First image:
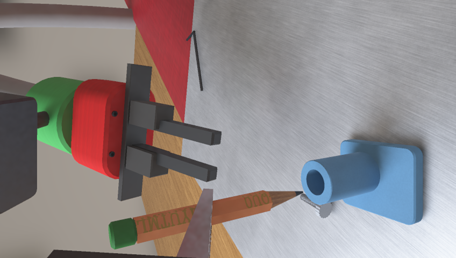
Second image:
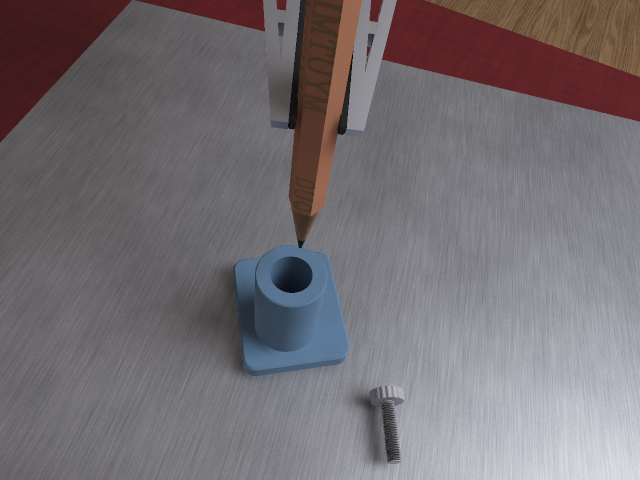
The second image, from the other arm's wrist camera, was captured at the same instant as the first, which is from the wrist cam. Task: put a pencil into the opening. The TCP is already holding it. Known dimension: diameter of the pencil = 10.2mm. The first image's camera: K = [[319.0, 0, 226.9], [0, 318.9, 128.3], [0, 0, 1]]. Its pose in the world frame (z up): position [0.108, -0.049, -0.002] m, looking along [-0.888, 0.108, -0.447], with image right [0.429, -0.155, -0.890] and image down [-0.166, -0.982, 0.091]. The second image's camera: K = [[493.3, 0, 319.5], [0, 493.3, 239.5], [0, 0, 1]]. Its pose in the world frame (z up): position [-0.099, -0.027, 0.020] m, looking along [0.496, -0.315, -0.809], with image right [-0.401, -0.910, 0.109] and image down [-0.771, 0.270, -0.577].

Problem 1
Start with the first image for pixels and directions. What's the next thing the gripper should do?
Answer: Move the pencil 3 mm up in the image and 2 mm farther from the camera. Then slide it straight in.
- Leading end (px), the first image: [302, 192]
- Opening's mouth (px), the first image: [315, 182]
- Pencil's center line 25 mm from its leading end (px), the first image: [260, 201]
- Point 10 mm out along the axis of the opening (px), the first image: [300, 185]
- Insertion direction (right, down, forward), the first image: [0.89, -0.09, 0.45]
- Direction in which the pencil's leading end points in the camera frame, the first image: [0.89, -0.09, 0.45]
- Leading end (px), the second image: [300, 246]
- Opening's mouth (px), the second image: [291, 274]
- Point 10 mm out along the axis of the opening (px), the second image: [293, 257]
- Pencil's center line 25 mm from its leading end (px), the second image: [307, 194]
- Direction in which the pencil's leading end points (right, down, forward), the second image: [-0.11, 0.58, 0.81]
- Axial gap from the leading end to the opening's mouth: 11 mm
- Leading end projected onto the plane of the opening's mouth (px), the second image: [297, 265]
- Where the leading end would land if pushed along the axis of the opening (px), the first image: [319, 188]
